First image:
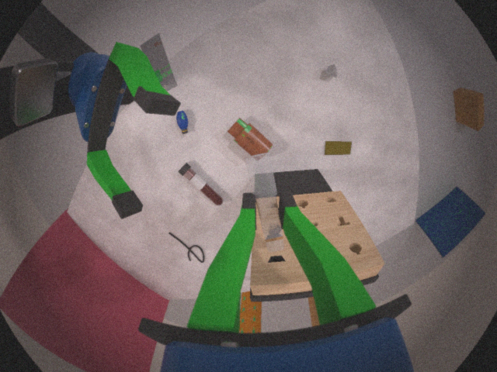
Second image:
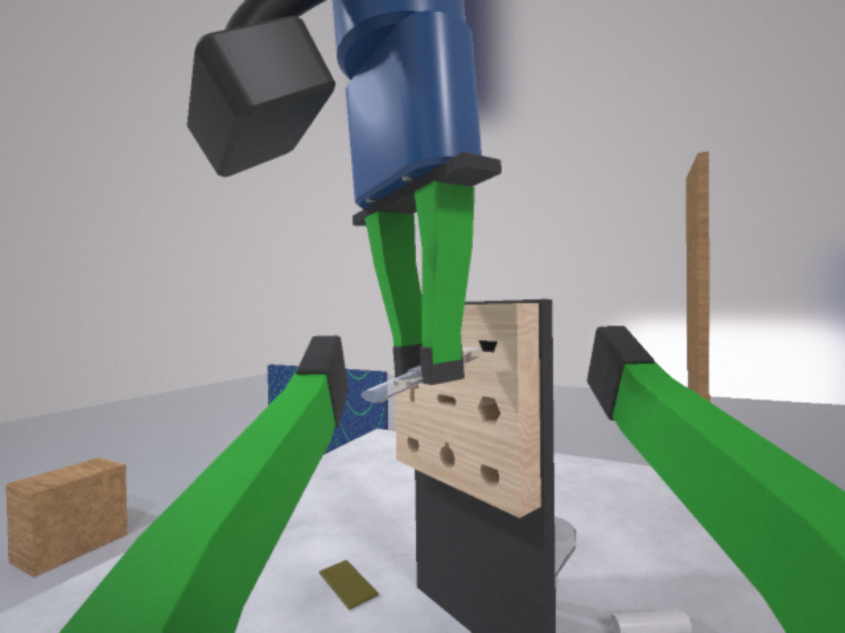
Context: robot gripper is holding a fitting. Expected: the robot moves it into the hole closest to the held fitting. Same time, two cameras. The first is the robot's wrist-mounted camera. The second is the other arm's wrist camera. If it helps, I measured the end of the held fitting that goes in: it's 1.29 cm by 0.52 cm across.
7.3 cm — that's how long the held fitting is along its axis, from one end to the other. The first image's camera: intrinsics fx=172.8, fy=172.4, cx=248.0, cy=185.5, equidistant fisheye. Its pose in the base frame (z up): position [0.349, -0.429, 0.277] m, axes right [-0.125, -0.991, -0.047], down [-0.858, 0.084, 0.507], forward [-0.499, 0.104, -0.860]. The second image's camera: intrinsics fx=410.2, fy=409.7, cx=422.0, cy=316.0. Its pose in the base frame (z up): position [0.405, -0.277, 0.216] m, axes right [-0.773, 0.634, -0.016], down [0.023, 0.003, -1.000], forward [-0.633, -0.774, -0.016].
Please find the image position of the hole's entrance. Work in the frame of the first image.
[276, 258]
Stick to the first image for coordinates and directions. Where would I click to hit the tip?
[276, 249]
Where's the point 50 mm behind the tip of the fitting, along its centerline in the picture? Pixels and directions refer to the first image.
[264, 191]
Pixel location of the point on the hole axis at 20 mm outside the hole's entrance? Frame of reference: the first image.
[276, 243]
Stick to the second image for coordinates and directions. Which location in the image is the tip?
[475, 351]
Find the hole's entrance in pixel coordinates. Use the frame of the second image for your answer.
[487, 346]
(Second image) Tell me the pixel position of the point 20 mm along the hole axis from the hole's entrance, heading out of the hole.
[462, 348]
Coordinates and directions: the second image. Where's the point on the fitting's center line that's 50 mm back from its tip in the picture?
[411, 379]
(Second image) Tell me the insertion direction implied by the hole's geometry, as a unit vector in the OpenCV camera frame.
[0.77, -0.02, 0.63]
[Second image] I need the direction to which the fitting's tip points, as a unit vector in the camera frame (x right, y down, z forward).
[0.68, -0.20, 0.70]
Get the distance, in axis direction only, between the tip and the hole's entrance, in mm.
10 mm
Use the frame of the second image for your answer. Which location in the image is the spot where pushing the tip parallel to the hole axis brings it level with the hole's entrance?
[487, 349]
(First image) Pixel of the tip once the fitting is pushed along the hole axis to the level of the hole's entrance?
[276, 257]
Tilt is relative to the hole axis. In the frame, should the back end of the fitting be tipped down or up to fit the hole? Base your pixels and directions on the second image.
up
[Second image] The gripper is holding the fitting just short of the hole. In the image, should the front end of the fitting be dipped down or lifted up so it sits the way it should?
down
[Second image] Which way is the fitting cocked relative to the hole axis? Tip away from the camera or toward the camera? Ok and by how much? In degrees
Away, 5.1°
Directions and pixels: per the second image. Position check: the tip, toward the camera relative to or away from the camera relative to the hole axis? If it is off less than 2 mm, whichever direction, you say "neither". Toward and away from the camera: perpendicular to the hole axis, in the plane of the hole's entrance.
neither
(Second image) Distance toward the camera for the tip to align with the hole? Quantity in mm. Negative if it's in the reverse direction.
0
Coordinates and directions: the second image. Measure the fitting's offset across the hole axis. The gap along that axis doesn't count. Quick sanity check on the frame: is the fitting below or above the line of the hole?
Below
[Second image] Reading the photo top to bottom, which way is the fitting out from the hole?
Toward the bottom
